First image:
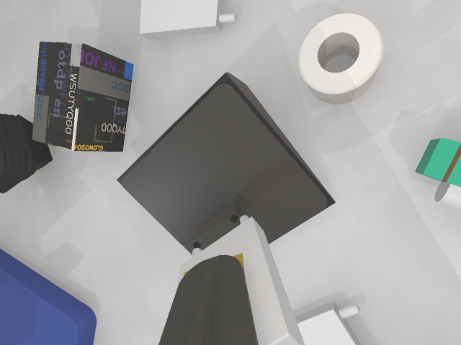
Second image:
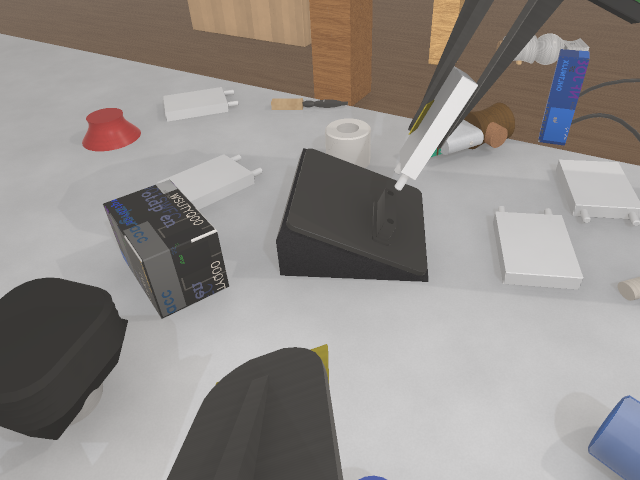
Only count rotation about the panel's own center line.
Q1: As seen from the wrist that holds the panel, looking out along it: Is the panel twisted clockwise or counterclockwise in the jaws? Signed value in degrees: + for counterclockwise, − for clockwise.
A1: 15

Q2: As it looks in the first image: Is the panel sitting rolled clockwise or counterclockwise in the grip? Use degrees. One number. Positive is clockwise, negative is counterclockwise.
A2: -15

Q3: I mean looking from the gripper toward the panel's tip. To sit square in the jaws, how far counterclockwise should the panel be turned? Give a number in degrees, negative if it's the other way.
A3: -15
